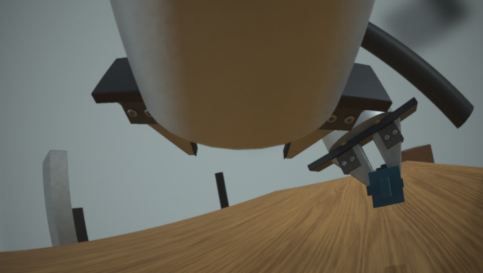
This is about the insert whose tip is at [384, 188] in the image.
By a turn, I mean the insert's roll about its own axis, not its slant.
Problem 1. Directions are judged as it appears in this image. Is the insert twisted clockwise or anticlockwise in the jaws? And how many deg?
clockwise, 15.8°
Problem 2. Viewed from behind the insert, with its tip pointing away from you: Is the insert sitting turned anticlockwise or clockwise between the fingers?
anticlockwise
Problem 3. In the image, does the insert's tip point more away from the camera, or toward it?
toward
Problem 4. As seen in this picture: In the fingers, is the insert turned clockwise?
yes
